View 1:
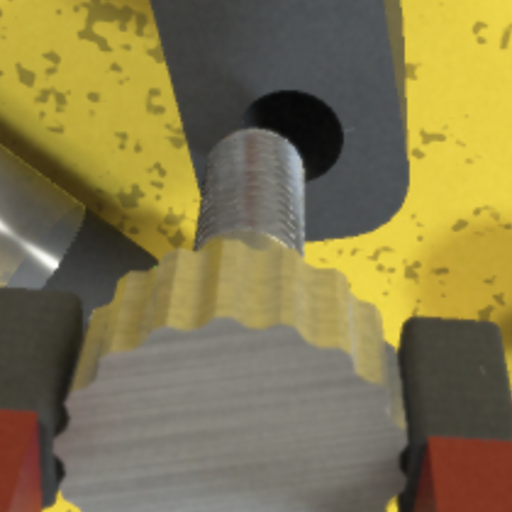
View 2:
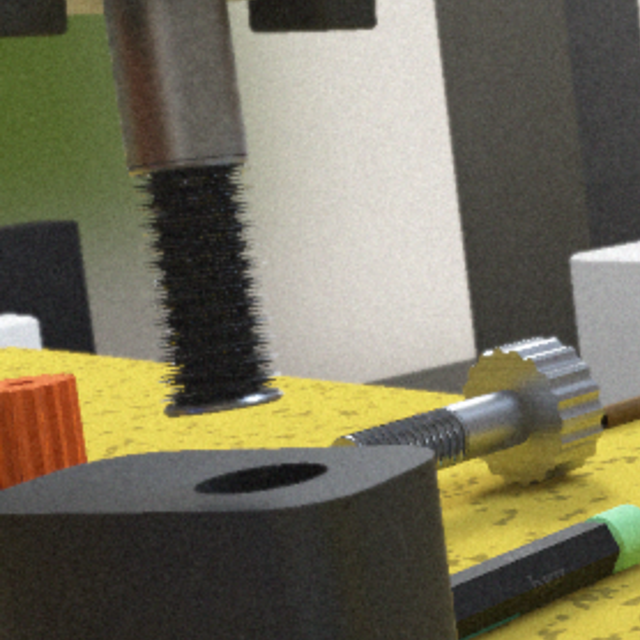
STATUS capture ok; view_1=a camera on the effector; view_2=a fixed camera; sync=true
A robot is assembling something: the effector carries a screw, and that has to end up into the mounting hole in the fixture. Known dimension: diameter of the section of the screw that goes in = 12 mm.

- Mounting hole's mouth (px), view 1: [290, 137]
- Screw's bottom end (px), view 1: [254, 171]
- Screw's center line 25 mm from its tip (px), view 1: [246, 280]
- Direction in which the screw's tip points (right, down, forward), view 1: [-0.04, -0.49, 0.87]
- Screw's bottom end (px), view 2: [224, 407]
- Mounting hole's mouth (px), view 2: [262, 478]
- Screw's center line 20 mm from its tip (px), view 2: [195, 211]
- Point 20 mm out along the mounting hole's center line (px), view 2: [236, 287]
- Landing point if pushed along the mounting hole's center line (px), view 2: [235, 487]
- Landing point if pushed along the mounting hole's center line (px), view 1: [260, 137]
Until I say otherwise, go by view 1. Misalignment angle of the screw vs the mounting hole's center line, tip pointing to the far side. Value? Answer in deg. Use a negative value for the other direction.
+4
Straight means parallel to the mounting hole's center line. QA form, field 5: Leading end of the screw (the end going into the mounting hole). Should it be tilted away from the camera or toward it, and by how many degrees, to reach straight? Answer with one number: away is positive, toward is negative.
-4°
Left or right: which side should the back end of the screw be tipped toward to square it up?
Left
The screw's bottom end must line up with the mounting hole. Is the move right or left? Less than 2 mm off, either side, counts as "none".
Right
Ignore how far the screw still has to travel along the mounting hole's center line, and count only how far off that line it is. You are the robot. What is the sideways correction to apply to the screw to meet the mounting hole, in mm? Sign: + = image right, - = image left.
+3.7 mm
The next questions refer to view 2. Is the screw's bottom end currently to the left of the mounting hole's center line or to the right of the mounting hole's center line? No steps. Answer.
Left
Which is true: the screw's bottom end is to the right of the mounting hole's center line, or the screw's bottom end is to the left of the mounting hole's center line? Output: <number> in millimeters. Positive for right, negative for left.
-2.7
